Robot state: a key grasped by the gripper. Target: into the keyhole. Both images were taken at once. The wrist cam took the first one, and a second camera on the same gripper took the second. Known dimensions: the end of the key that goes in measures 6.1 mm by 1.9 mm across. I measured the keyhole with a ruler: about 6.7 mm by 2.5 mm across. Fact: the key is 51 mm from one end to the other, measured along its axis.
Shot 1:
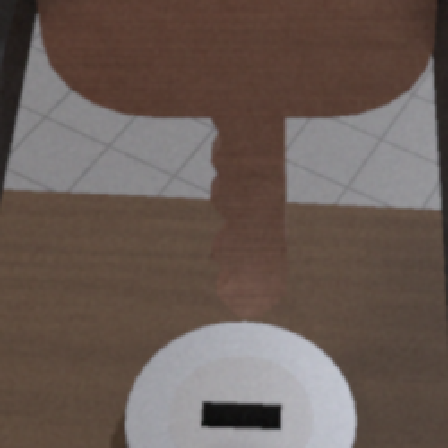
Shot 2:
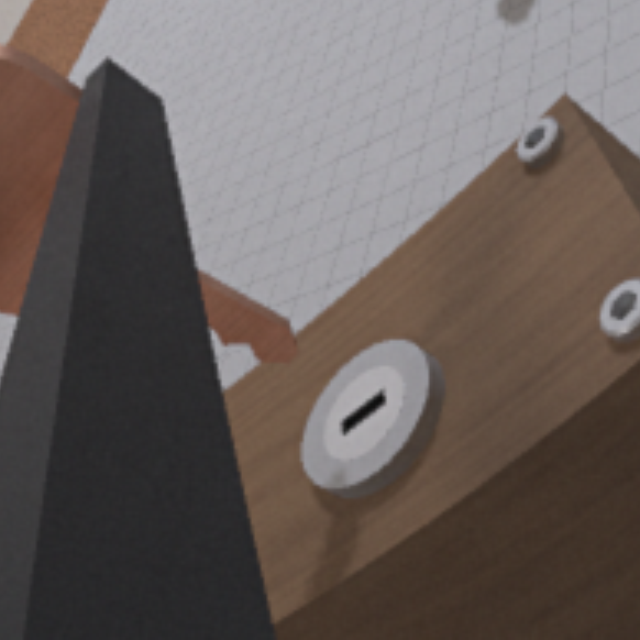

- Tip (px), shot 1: (249, 307)
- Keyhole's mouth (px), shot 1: (241, 416)
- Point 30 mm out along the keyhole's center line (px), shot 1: (262, 171)
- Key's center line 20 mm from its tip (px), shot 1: (244, 140)
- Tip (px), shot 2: (292, 353)
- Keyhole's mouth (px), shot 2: (363, 412)
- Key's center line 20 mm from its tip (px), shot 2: (144, 271)
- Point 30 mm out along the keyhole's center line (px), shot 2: (158, 280)
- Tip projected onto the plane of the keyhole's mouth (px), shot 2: (360, 396)
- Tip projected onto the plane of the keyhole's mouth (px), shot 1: (243, 387)
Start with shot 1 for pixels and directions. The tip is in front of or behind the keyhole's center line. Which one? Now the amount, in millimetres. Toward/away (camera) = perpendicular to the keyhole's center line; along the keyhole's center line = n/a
3 mm behind
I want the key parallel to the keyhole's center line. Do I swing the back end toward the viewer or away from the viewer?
Away
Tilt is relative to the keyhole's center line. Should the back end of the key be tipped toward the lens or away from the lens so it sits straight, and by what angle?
Away from the lens, 2°
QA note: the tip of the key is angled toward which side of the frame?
Right
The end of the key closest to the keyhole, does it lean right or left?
It leans right.
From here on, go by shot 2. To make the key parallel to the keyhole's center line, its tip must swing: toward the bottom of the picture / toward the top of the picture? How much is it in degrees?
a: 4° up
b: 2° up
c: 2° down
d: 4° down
d
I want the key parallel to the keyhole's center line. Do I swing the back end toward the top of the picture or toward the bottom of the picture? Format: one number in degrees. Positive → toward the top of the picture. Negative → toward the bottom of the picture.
4
